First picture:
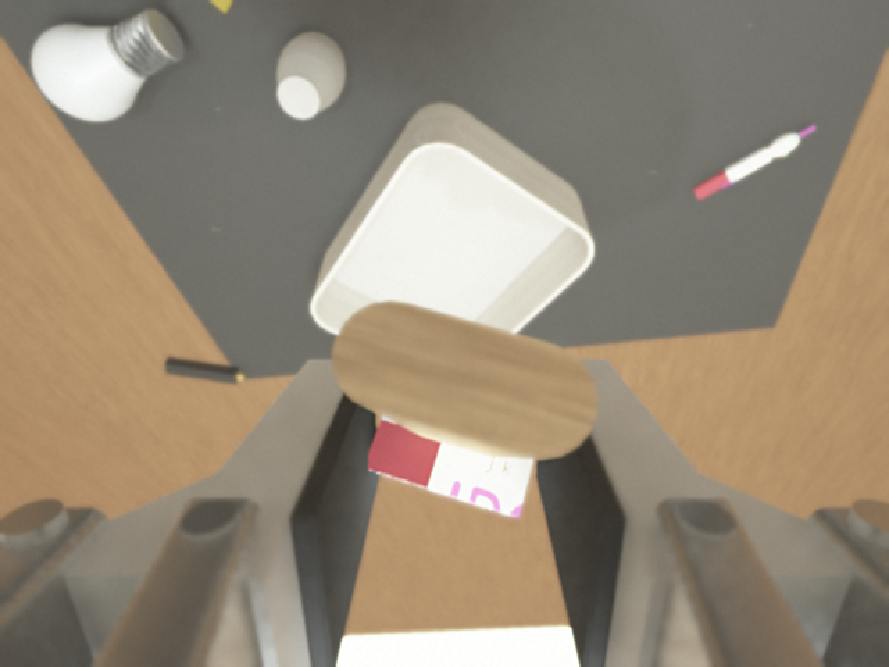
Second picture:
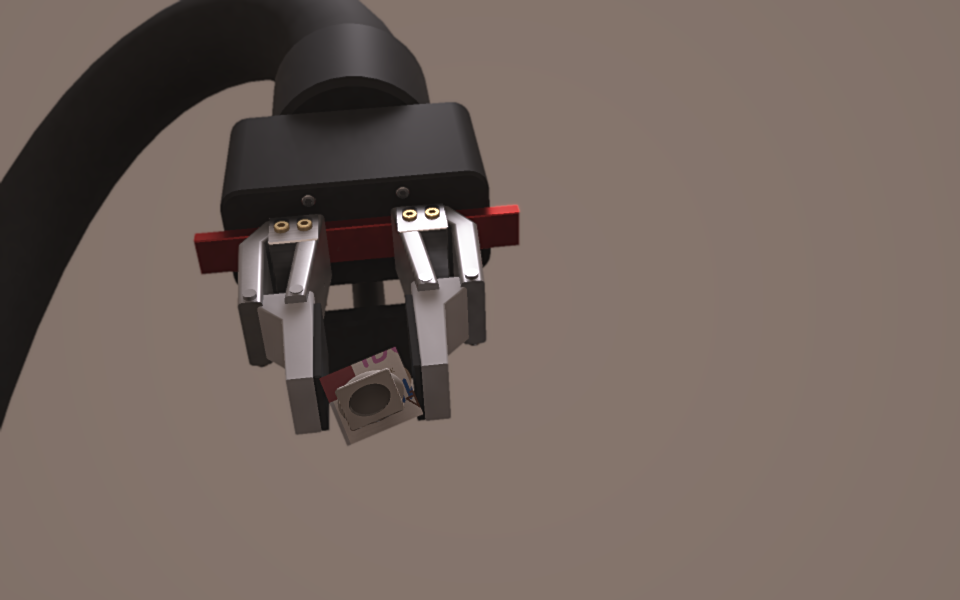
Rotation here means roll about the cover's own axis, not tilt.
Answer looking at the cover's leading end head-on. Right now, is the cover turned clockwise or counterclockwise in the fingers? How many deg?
Counterclockwise, 17 degrees
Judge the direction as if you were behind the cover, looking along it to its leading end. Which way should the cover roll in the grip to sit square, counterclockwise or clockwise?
Counterclockwise
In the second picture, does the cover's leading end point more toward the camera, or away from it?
Toward
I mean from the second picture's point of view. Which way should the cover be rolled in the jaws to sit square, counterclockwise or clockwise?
Clockwise
